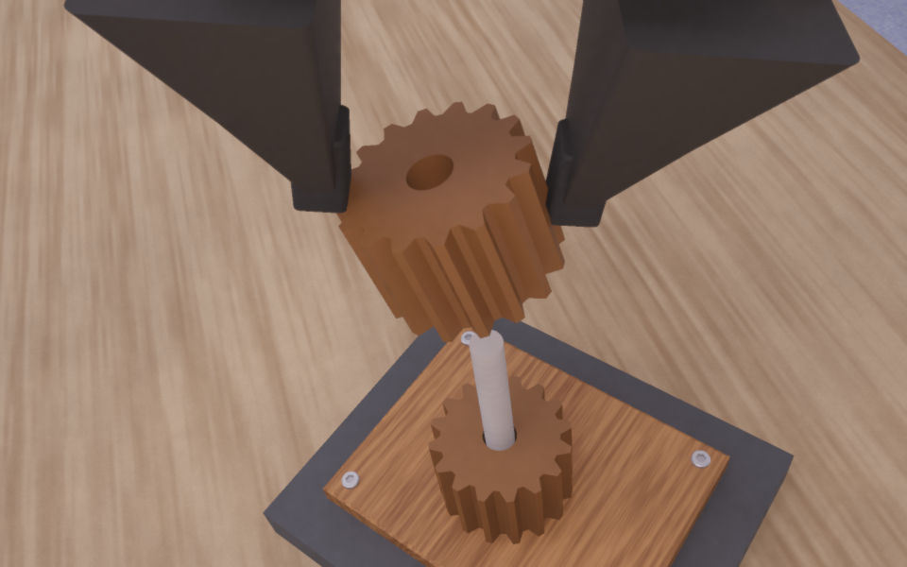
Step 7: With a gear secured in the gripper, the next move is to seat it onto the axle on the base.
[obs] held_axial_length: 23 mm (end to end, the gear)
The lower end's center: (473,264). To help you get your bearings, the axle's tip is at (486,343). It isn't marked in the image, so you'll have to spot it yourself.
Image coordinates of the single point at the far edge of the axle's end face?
(484,329)
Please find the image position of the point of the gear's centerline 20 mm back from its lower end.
(435,185)
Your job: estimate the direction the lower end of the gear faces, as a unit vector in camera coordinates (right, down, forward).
[0.32, 0.62, 0.72]
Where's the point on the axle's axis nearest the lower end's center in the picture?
(474,264)
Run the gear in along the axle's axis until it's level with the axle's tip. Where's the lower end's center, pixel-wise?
(485,343)
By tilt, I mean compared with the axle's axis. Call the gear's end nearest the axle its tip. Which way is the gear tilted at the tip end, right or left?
Right
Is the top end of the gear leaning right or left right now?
Left
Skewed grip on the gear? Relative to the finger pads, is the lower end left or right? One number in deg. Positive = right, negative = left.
23
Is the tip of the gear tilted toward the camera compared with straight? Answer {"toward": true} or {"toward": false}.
{"toward": true}
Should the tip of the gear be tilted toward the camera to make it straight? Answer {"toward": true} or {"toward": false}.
{"toward": false}
